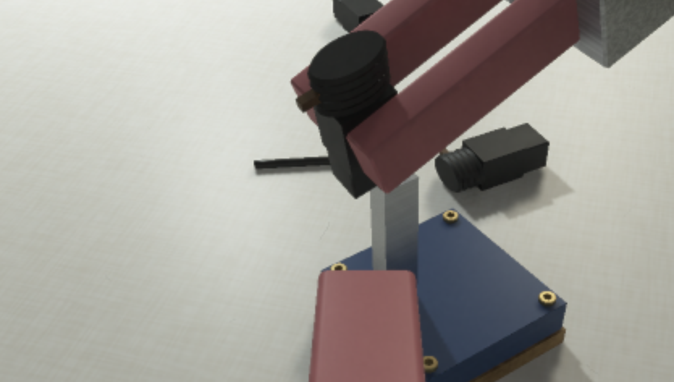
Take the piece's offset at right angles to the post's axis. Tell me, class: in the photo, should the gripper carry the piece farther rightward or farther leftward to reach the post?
It should carry it farther rightward.

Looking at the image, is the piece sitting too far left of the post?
Yes

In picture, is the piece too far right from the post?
No

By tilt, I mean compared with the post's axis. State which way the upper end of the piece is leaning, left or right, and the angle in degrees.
Left, 5 degrees

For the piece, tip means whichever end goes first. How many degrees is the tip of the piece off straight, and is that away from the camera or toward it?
15°, away from the camera

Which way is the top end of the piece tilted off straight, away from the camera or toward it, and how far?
Toward the camera, 15 degrees
